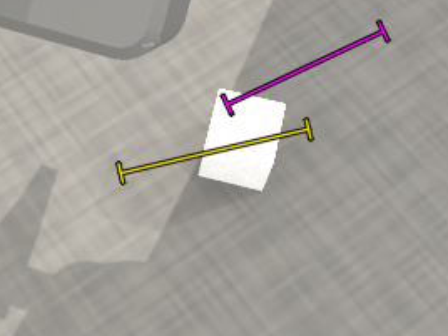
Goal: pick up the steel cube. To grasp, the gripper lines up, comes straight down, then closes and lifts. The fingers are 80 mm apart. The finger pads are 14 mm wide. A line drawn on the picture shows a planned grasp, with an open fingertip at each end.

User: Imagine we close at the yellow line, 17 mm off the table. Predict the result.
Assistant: It's held firmly, and lifts cleanly.
